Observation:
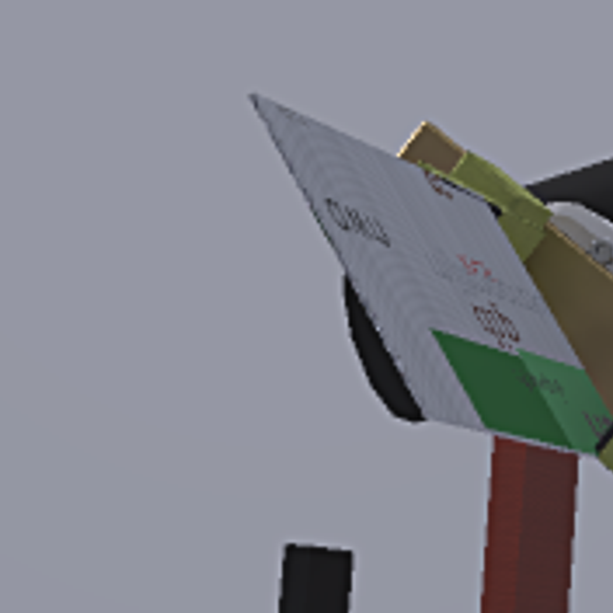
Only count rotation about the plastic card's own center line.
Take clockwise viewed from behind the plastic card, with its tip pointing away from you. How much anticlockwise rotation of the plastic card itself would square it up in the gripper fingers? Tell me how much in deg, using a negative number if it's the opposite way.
-19

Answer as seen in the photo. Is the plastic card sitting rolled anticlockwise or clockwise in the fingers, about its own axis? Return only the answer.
clockwise

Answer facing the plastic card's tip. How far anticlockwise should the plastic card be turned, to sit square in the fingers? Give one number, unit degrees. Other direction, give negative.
19

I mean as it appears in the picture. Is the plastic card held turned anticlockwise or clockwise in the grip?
clockwise
